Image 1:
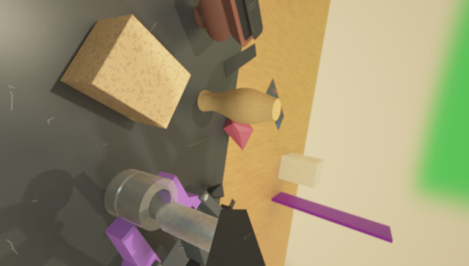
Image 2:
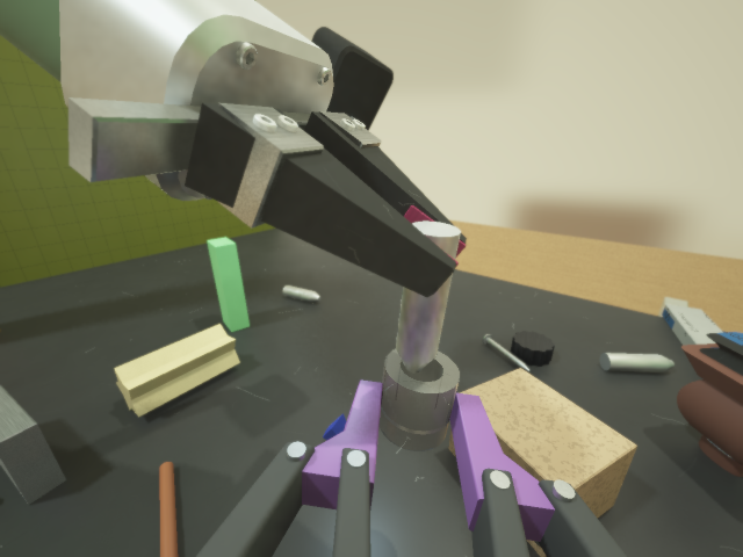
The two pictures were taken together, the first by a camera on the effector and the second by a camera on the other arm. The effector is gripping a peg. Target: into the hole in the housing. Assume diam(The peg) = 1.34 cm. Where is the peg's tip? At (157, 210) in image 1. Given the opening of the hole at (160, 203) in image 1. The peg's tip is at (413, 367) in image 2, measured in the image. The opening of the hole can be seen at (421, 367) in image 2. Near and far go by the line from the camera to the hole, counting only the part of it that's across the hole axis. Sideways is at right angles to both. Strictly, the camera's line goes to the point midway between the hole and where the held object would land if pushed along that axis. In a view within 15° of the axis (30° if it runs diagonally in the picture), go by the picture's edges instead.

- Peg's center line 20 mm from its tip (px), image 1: (191, 225)
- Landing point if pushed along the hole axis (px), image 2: (413, 368)
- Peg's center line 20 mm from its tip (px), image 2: (421, 317)
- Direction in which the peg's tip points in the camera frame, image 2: [-0.06, 0.89, 0.45]
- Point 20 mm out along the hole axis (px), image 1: (193, 215)
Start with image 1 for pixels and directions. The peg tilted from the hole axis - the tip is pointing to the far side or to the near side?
Near side
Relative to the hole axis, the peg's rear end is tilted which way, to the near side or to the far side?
Far side
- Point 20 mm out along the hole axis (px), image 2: (431, 315)
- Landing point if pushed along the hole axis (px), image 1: (157, 210)
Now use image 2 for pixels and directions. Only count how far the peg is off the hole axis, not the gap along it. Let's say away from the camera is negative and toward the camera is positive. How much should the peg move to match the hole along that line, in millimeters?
-1.8 mm
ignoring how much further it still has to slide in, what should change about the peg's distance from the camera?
make it farther
